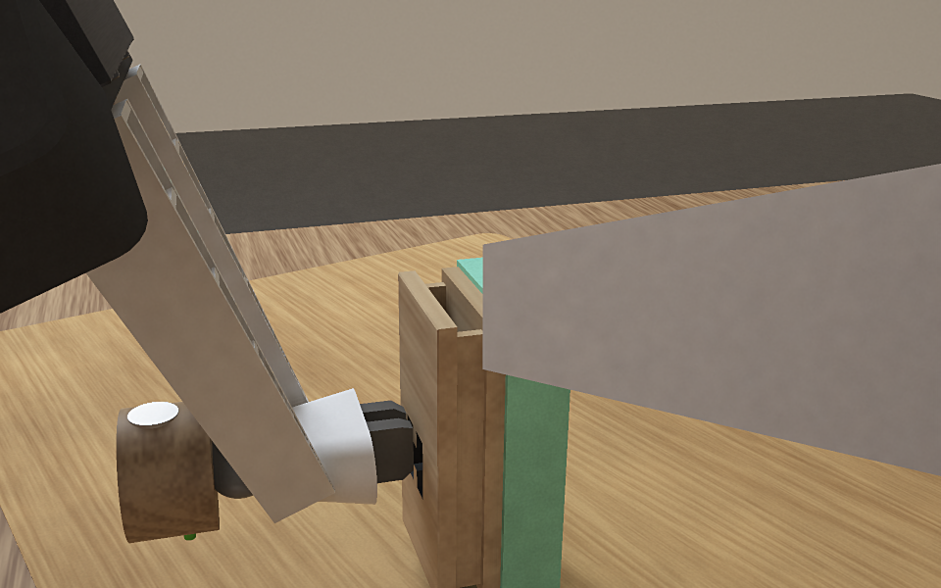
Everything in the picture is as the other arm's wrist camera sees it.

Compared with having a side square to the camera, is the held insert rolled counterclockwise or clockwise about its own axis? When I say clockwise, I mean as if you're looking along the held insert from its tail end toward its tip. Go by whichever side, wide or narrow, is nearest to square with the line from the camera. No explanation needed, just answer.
Clockwise
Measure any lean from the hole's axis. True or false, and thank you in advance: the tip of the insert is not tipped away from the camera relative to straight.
True
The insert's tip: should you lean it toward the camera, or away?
away
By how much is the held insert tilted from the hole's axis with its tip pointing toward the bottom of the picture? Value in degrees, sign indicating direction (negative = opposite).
+0.6
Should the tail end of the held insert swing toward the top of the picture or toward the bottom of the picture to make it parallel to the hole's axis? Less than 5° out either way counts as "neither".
neither
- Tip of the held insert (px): (408, 437)
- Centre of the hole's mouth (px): (414, 456)
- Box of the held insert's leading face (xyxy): [403, 408, 413, 467]
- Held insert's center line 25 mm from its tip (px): (318, 449)
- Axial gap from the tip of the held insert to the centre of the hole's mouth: 1.8 mm
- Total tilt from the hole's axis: 1.8°
